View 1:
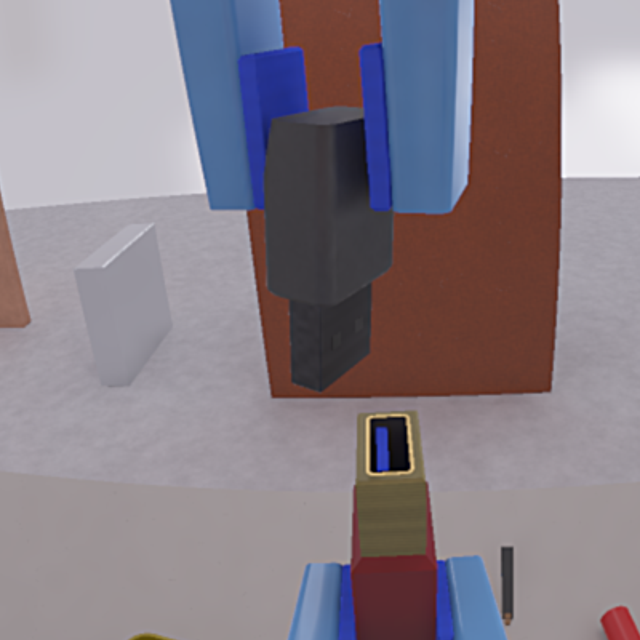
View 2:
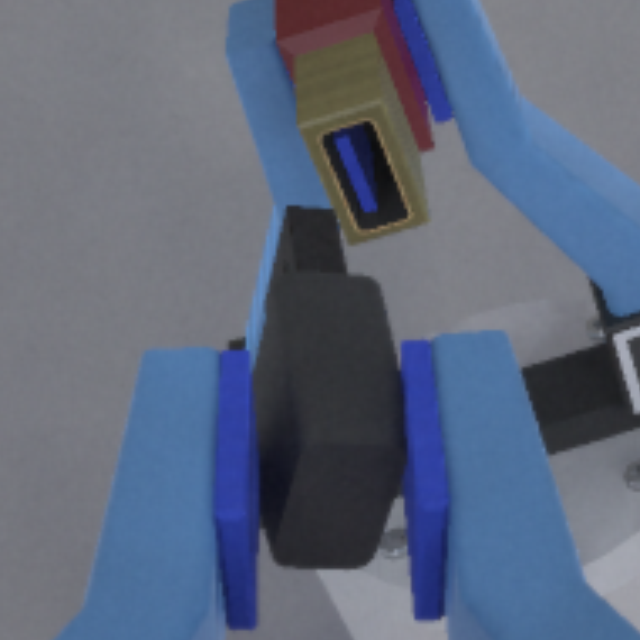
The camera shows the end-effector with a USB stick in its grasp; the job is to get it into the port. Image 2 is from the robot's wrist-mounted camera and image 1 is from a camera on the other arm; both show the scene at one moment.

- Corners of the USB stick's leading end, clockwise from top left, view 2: (286, 203), (335, 207), (310, 309), (263, 305)
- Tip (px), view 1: (332, 368)

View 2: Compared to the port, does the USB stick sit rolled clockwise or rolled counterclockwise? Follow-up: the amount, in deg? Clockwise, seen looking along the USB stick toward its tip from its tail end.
30° clockwise

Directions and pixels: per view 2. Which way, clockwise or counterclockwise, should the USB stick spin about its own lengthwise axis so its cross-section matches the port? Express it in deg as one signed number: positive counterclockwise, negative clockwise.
+30
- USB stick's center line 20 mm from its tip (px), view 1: (332, 214)

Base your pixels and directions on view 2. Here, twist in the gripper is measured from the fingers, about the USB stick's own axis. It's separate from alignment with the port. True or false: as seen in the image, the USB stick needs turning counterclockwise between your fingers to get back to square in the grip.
True

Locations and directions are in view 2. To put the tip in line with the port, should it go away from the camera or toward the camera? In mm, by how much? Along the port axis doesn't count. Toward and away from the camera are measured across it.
0.6 mm toward
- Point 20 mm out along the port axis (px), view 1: (381, 304)
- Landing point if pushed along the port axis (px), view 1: (338, 440)
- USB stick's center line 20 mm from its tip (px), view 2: (322, 406)
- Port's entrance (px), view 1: (388, 443)

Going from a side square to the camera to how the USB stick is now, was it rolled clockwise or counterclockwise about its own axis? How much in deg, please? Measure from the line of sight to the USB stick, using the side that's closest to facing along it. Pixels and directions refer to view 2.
17° clockwise

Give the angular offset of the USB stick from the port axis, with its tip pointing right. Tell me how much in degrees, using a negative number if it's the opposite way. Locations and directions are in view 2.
-5
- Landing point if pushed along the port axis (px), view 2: (296, 187)
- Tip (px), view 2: (298, 258)

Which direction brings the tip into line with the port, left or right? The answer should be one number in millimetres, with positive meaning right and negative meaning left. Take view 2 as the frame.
+6.7
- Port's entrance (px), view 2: (365, 177)
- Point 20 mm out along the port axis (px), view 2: (378, 311)
